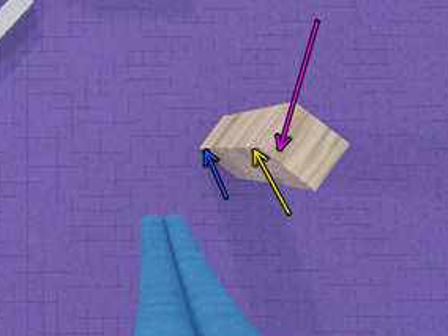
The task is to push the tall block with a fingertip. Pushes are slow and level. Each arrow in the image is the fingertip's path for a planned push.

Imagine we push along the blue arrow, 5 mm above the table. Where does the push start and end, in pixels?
From [226, 197] to [206, 151]

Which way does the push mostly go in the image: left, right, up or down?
up

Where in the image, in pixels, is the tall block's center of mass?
[260, 146]

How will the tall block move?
It slides, and turns clockwise by about 20° (seen from above).
